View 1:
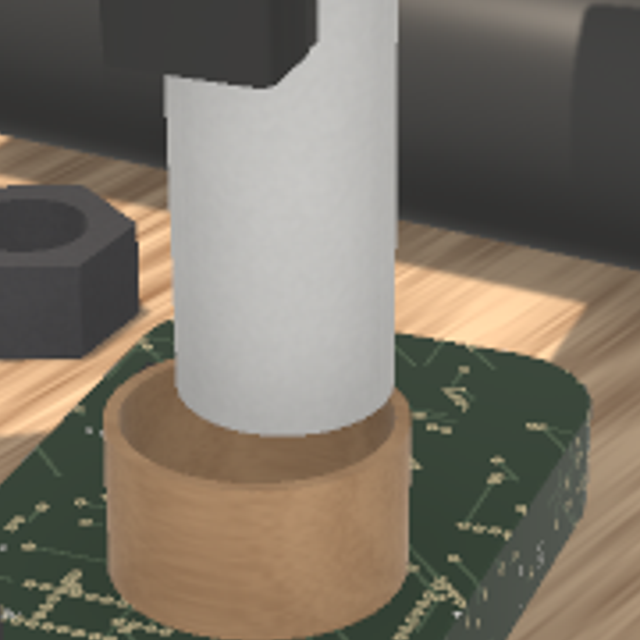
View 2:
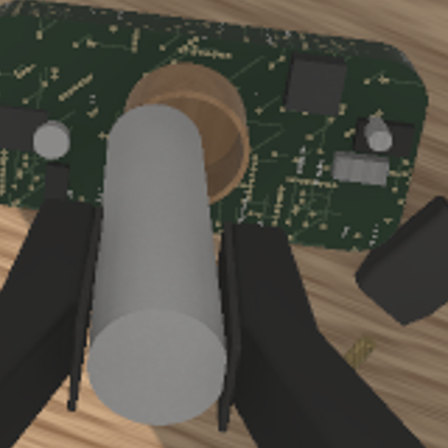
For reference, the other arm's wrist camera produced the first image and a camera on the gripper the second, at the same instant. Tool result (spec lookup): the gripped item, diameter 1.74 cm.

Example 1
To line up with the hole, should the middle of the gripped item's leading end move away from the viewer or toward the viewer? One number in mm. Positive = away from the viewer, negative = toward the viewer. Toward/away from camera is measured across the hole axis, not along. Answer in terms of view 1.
-5.0
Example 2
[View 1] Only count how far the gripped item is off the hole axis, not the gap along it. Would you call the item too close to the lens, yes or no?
No
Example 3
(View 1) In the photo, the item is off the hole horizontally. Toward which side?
The right side
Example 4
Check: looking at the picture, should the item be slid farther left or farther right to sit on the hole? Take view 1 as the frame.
Farther left
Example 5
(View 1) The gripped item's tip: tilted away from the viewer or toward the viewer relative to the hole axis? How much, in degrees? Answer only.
away, 2 degrees
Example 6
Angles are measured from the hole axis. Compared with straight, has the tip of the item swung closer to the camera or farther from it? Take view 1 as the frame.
farther
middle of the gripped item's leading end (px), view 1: (285, 380)
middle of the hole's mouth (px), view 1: (257, 415)
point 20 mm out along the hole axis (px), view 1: (255, 179)
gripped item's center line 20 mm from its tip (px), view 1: (282, 150)
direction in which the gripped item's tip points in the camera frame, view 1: [0.00, 0.83, 0.56]
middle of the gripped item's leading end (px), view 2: (154, 147)
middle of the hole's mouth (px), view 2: (184, 150)
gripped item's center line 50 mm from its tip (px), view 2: (156, 323)
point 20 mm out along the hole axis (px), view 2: (183, 208)
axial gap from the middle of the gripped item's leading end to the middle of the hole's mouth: 0.5 mm
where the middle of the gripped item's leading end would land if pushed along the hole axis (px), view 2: (154, 146)
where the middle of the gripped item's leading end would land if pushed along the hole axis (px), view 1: (285, 385)
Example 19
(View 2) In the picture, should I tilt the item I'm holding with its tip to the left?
No
